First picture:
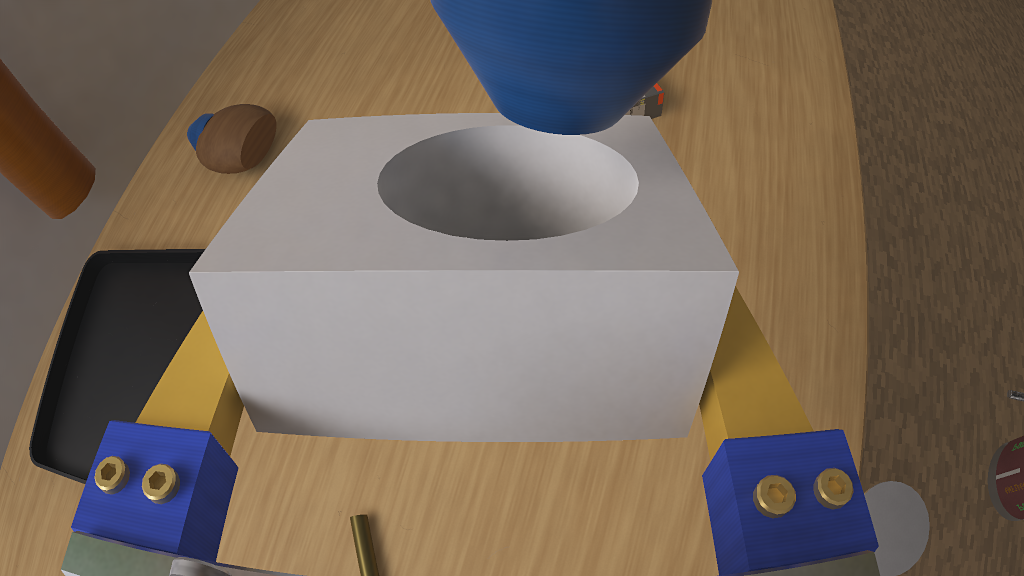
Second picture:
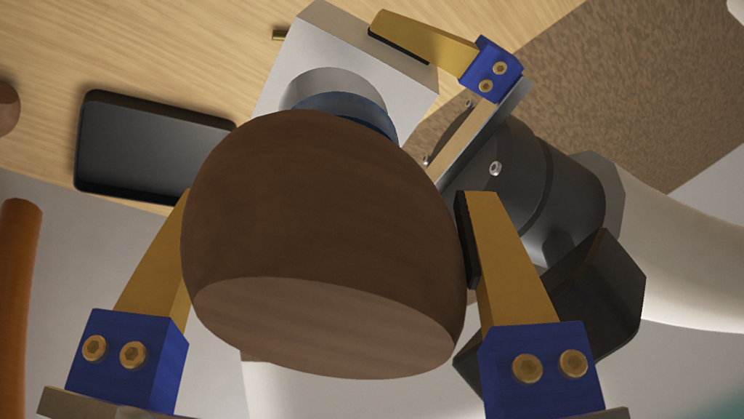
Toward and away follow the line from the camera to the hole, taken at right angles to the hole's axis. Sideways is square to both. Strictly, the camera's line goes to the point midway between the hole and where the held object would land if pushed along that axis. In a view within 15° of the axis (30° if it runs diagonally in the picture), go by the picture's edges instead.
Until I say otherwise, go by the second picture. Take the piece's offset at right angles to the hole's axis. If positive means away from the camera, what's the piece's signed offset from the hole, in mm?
-6.1 mm
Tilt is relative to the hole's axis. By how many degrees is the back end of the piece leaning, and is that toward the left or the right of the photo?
9°, toward the right.
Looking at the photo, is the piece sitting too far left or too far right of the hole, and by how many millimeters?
Too far right, 1.8 mm
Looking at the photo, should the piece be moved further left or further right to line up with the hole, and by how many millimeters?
Further left, 1.8 mm
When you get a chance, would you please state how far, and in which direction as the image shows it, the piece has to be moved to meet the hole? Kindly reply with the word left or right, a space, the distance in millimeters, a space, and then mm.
left 1.8 mm
